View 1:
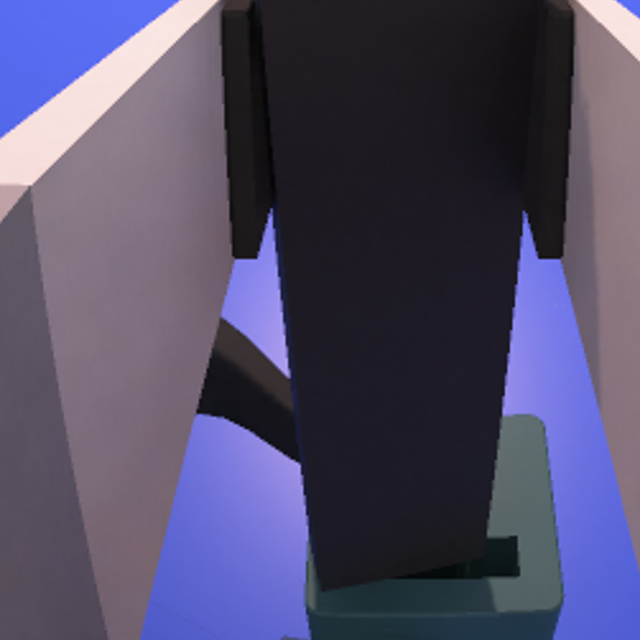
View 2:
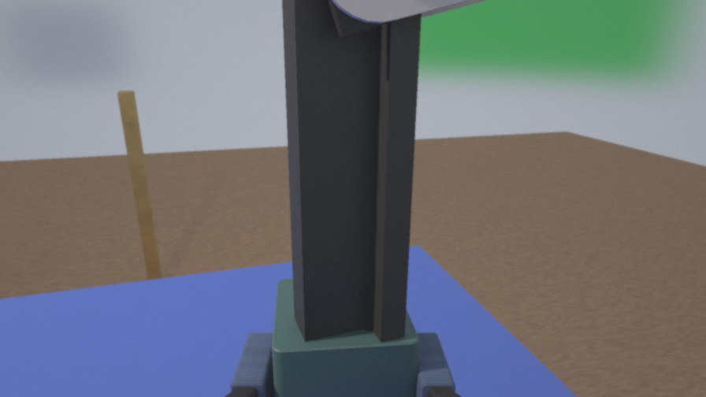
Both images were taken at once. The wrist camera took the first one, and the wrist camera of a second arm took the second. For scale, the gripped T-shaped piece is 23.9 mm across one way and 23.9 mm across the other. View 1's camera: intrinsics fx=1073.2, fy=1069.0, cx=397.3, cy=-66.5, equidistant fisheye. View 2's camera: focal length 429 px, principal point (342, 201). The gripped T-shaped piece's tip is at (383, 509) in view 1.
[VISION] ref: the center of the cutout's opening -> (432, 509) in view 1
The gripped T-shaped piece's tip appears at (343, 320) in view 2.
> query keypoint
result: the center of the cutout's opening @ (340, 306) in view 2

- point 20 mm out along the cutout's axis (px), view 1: (436, 437)
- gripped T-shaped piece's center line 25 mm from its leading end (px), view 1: (381, 416)
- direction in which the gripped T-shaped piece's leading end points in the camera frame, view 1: [0.00, 0.88, 0.48]
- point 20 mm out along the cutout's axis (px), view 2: (340, 240)
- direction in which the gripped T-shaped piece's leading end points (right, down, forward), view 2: [0.00, 0.95, 0.30]
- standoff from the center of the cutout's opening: 0.1 mm
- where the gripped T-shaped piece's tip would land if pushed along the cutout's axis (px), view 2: (343, 321)
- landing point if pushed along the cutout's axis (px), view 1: (383, 510)
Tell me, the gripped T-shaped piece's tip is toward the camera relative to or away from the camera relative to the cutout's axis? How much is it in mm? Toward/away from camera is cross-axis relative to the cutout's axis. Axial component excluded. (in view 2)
toward, 7.3 mm
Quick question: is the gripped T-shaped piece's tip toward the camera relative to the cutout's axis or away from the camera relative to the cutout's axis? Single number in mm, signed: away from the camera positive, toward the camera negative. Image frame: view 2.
-7.3
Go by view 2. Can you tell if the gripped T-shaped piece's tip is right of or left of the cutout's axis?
right
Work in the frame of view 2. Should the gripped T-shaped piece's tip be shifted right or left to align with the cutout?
left
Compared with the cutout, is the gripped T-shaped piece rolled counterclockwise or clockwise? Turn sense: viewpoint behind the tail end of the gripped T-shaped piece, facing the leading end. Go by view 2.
counterclockwise
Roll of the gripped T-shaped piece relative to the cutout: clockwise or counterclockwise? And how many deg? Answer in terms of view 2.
counterclockwise, 14°
